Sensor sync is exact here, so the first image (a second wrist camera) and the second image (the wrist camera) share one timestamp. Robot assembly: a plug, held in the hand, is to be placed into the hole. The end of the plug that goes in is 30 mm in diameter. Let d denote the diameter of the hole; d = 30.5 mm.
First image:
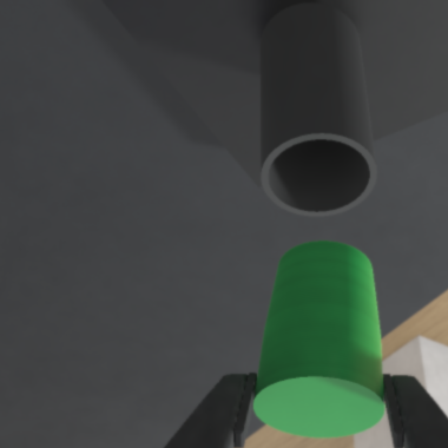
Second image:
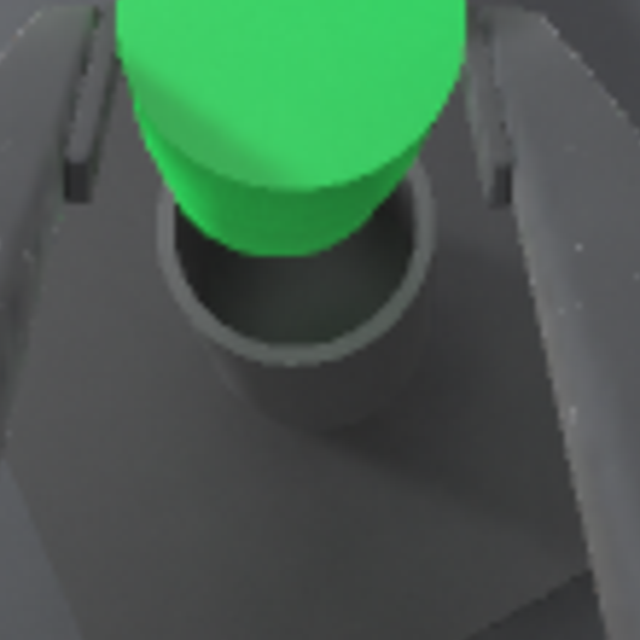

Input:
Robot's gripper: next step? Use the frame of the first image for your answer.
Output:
Tilt the plug's back end 5° right, pivoting on its leading end. Shift the plug 2 mm to the near side. Then guide it straight in.

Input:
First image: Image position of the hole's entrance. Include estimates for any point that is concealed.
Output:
(319, 177)

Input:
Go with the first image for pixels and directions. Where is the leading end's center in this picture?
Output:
(325, 270)

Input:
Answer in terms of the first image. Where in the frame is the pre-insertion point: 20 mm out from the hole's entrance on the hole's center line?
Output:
(322, 227)

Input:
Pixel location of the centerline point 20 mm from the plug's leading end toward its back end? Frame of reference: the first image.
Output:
(322, 332)

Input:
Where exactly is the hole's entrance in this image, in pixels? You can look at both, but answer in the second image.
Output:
(295, 221)

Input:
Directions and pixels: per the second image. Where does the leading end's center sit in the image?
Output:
(279, 139)

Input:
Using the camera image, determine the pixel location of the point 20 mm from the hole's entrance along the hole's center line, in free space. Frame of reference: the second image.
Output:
(285, 184)

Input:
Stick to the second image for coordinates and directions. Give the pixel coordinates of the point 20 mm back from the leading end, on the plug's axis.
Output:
(284, 86)

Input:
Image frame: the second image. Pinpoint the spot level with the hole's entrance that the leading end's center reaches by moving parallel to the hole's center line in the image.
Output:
(295, 207)

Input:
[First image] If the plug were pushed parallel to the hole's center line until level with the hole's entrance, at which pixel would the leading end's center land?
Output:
(319, 181)
